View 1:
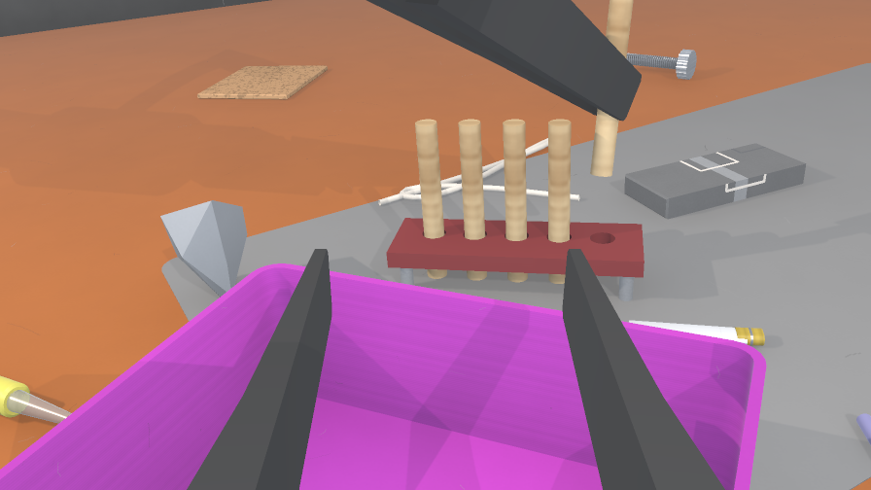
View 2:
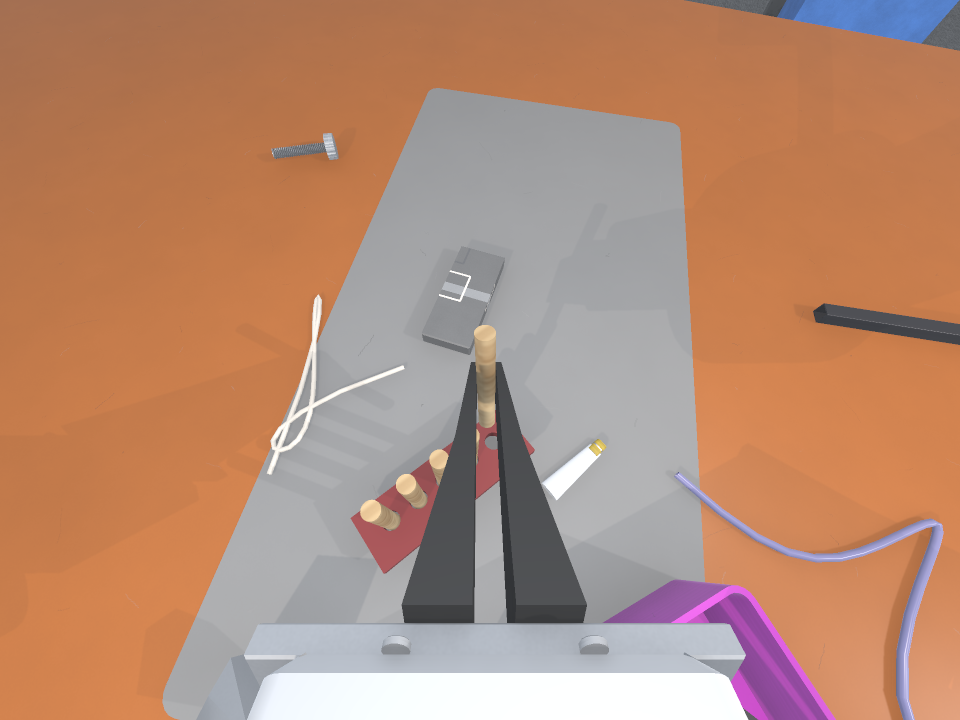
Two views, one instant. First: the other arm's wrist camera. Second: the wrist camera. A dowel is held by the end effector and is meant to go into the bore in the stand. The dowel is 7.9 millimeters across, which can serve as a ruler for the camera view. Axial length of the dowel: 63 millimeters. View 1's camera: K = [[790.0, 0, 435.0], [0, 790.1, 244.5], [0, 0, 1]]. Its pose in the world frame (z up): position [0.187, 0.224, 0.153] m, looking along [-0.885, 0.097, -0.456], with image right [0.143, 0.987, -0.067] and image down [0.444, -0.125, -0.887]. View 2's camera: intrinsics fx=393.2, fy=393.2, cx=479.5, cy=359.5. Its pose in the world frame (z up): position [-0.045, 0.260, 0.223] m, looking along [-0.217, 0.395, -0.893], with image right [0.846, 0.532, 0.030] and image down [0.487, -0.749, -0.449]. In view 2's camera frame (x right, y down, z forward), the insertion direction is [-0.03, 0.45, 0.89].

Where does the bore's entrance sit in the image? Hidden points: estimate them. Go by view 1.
[602, 238]

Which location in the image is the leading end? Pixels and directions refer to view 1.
[601, 174]

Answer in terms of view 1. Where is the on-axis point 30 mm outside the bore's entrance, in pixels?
[605, 162]

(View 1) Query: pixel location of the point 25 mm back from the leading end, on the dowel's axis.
[609, 105]

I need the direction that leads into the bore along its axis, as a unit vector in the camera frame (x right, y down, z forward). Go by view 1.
[0.07, 0.89, 0.46]

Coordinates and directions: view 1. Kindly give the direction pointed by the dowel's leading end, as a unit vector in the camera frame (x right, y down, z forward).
[-0.05, 0.95, 0.30]

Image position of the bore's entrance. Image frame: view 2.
[493, 440]

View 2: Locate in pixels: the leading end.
[486, 420]

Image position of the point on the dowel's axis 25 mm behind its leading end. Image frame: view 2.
[486, 391]

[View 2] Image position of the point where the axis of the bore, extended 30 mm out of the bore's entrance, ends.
[497, 423]

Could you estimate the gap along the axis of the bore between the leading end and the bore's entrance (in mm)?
23

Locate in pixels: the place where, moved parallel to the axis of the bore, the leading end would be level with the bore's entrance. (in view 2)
[484, 434]

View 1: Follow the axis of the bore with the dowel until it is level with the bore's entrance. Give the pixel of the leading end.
[599, 231]

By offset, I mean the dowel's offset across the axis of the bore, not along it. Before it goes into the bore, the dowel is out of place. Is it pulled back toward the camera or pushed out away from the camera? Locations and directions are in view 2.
Pushed out

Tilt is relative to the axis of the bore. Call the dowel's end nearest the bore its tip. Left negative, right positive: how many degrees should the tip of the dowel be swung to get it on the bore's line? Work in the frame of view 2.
-5°

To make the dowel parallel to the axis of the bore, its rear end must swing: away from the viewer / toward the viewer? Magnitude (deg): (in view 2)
11° toward

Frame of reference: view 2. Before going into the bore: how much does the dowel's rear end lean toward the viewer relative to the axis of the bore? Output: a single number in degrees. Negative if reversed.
-11

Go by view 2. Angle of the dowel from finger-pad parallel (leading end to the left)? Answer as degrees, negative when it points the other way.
-1

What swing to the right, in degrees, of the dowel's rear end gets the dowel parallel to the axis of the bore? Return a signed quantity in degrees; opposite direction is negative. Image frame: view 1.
-5

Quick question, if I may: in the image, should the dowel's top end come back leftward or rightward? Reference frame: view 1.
It should come back 5° leftward.

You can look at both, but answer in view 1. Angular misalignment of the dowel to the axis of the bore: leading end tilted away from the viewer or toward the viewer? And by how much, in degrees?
11° toward

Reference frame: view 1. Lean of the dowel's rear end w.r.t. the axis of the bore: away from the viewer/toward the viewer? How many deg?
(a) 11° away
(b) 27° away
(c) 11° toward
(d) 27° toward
a
